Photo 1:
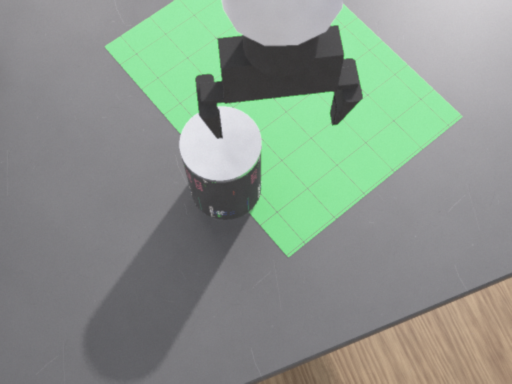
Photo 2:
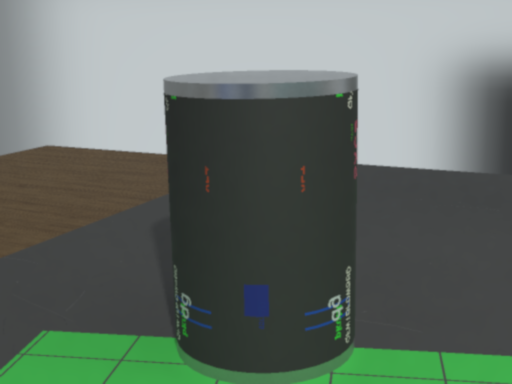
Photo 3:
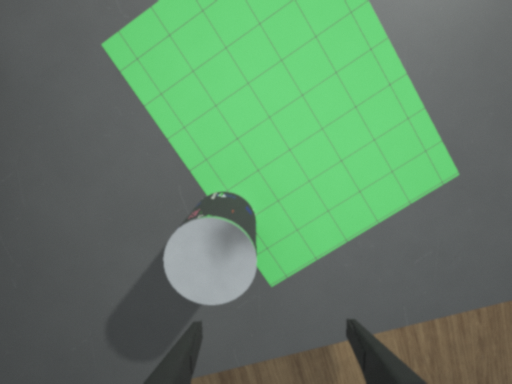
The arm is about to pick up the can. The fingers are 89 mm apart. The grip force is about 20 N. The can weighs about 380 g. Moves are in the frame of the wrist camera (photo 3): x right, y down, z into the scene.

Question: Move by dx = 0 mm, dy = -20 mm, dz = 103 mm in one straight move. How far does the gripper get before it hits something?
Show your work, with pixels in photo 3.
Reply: Path of the gripper's tip: (274, 327) to (267, 257)
Height above the table: 166 mm to 61 mm
After 56 mm, a finger hits the can at (213, 290).
Answer: About 56 mm

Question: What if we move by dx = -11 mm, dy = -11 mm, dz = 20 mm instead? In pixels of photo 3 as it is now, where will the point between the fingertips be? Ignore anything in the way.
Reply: (255, 298)

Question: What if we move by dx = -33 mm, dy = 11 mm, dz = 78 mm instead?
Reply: (231, 299)
